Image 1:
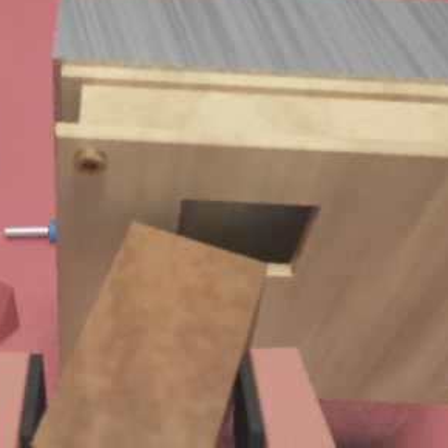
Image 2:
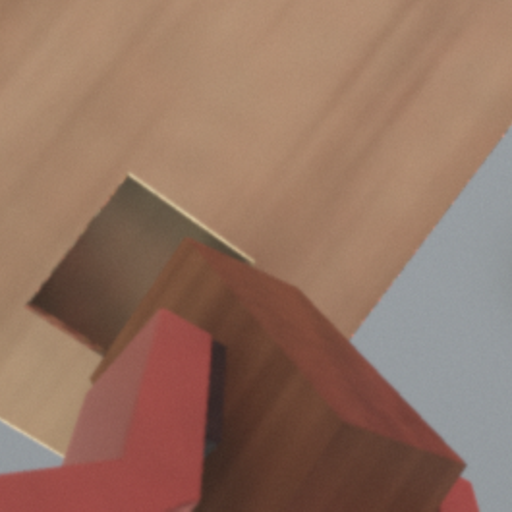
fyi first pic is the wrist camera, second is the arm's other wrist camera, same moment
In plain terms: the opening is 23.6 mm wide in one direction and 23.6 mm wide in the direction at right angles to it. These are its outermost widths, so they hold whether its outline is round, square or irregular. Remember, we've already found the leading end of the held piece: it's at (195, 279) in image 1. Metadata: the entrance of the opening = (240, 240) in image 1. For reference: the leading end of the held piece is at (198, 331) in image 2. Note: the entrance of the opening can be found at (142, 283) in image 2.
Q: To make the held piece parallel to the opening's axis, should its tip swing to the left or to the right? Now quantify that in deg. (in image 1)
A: 20° left
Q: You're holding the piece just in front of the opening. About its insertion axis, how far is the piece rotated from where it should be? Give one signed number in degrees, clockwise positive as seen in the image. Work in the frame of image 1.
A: -5°
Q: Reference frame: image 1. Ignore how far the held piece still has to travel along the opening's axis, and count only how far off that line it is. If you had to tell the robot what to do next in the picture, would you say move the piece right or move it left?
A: I'd say move it right.
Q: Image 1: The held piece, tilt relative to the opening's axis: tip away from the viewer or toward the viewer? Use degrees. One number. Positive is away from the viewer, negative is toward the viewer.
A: 4
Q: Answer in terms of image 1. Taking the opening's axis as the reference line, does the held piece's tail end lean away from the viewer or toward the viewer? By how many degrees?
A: 4° toward
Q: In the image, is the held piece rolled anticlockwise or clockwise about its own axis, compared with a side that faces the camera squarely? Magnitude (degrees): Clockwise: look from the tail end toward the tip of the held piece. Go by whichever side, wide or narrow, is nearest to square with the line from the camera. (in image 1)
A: 8° anticlockwise
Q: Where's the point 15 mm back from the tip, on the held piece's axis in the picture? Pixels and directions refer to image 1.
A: (167, 356)
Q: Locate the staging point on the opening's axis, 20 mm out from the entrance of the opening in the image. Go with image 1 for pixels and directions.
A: (249, 347)
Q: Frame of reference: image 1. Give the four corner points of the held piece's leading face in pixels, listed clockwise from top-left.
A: (132, 221), (268, 264), (254, 333), (134, 291)
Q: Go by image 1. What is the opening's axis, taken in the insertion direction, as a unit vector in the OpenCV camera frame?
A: [0.02, -0.73, 0.68]
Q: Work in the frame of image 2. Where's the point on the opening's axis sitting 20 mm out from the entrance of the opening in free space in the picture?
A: (162, 341)
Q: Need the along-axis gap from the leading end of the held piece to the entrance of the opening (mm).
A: 8
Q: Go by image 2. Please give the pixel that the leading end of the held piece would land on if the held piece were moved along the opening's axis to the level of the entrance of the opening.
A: (189, 309)
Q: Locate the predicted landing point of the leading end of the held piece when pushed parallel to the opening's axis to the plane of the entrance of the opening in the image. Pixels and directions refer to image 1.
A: (194, 240)
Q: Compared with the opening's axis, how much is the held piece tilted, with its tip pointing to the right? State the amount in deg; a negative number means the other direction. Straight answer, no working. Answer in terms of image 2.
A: -10
